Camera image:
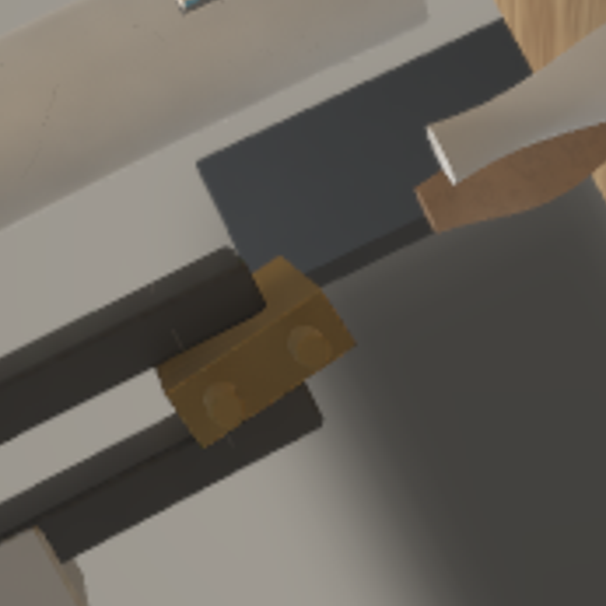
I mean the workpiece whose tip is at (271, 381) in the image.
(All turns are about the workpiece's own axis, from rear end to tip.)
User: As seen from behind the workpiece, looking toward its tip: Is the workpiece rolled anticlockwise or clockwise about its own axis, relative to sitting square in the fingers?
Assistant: clockwise
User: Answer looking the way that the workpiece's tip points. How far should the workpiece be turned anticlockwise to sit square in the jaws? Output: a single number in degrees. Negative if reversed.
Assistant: 7
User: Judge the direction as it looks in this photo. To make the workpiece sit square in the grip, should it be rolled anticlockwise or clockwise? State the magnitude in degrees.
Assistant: 7 degrees clockwise
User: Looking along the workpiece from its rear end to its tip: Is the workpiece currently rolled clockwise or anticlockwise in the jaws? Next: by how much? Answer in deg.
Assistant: 7 degrees clockwise
